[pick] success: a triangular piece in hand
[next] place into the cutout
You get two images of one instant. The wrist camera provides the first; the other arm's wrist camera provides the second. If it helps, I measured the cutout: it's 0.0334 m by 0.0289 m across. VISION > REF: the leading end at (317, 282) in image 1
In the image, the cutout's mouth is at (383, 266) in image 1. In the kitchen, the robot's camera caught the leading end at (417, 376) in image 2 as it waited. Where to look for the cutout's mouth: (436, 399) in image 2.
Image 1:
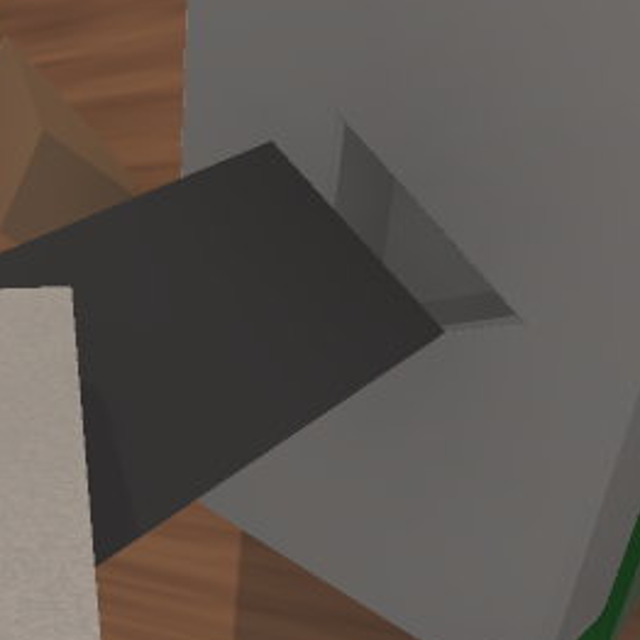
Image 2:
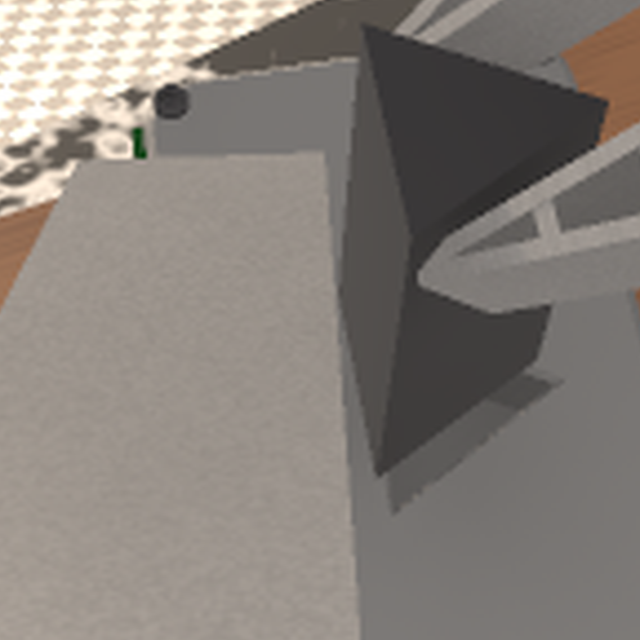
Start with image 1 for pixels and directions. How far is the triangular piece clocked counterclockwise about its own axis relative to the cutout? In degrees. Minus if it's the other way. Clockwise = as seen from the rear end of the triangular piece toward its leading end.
0

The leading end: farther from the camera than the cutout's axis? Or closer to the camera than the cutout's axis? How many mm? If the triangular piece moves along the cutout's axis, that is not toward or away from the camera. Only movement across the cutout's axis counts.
2 mm farther

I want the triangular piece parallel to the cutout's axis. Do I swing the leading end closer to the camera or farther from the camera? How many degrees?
4° closer

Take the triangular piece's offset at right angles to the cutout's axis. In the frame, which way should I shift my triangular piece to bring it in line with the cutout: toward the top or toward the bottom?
bottom

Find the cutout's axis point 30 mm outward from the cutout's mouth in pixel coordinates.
(232, 348)

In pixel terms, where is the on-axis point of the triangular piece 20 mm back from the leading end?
(220, 335)

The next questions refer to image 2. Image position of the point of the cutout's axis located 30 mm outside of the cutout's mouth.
(444, 312)

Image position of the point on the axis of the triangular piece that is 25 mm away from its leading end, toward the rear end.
(431, 293)

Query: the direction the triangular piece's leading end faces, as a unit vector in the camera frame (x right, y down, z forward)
[-0.05, 0.50, 0.87]

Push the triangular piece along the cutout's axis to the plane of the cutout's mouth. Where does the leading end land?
(415, 403)

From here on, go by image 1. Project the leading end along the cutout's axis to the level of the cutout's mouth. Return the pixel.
(363, 257)

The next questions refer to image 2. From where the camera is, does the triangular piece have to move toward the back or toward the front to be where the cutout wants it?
back

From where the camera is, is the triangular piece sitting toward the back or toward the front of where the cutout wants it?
front

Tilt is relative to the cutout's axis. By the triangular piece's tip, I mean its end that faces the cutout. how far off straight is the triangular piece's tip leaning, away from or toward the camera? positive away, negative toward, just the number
-3°
